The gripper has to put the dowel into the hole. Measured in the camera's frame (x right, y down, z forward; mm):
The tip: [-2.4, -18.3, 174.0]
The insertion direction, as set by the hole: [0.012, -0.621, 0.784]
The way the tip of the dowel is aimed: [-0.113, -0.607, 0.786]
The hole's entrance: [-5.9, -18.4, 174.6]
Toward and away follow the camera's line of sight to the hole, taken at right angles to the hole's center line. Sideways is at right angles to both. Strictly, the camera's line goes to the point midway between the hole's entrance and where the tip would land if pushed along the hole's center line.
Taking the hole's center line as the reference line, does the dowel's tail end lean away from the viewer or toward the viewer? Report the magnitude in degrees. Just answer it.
toward, 1 deg

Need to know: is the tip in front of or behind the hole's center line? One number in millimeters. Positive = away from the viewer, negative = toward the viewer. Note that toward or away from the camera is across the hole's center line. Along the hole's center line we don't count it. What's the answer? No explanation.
-0.5

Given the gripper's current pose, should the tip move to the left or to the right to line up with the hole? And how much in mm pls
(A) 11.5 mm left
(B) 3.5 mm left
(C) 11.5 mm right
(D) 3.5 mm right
B

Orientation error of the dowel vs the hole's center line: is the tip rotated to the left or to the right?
left
